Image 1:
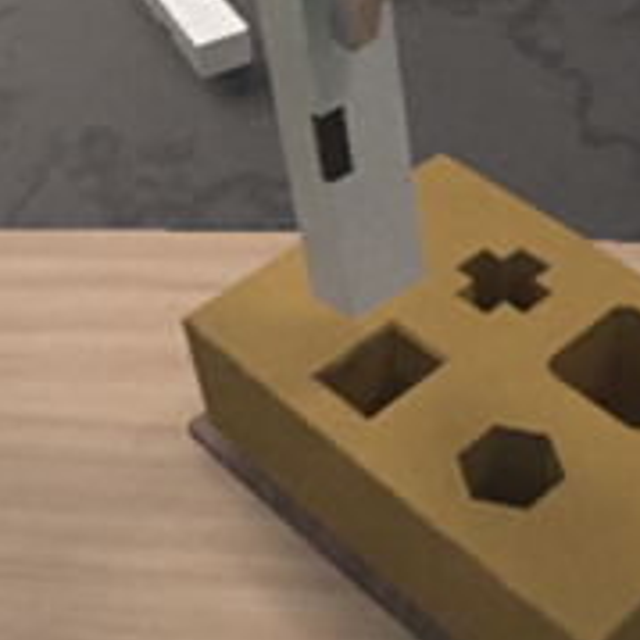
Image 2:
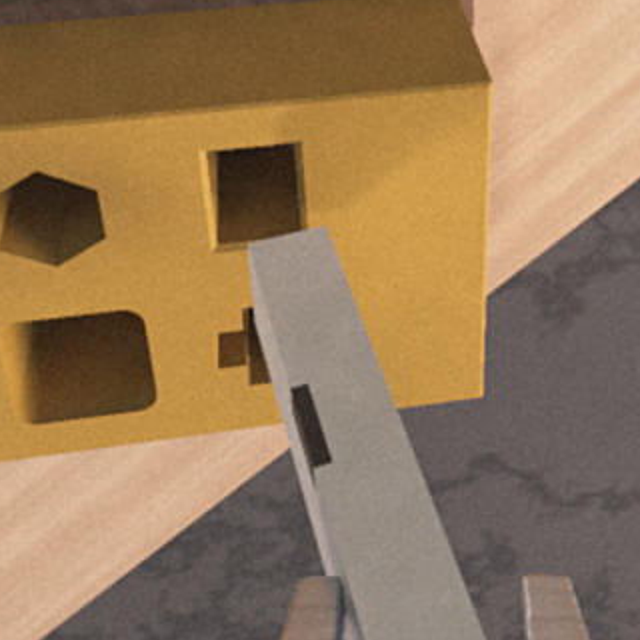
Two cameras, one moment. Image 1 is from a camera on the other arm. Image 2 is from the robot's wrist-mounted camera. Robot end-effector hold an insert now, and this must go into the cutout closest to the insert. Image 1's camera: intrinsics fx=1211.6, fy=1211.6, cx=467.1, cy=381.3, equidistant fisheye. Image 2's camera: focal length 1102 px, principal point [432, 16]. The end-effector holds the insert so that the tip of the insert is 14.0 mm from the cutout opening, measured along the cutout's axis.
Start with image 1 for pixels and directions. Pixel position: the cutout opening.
[381, 368]
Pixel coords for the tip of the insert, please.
[369, 286]
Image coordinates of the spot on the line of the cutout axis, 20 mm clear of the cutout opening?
[372, 277]
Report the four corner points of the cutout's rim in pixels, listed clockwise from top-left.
[317, 377], [393, 323], [445, 360], [369, 418]
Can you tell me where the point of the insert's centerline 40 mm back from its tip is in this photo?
[330, 47]
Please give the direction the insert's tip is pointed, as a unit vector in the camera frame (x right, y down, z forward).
[0.09, 0.78, 0.62]
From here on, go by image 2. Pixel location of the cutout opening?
[255, 198]
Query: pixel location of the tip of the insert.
[290, 275]
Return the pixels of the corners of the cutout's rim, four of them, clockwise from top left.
[205, 154], [295, 146], [302, 239], [216, 248]
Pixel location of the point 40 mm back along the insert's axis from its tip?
[380, 547]
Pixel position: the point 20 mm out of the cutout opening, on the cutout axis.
[260, 297]
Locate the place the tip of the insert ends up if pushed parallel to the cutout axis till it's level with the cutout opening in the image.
[284, 208]
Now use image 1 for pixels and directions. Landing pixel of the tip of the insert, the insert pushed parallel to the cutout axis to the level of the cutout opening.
[375, 349]
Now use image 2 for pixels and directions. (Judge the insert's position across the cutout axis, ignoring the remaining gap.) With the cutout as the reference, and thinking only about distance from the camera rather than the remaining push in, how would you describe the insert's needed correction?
Closer to the camera
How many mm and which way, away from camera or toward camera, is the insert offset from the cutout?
2 mm away from the camera.
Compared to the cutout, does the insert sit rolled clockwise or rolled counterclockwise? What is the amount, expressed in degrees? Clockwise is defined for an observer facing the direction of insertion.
0°
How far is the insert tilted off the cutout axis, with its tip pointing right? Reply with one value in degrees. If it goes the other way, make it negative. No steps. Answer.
-10
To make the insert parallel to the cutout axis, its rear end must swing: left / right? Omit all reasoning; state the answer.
Left
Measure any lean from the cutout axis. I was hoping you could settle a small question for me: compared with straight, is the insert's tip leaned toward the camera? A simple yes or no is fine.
Yes
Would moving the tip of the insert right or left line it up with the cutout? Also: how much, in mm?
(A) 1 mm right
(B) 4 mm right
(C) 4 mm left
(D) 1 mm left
C
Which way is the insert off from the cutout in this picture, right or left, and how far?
Right, 4 mm
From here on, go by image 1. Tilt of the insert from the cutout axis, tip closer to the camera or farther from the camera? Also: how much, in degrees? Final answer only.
Closer, 10°
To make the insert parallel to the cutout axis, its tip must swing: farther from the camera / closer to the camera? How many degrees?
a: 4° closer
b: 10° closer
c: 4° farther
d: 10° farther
d
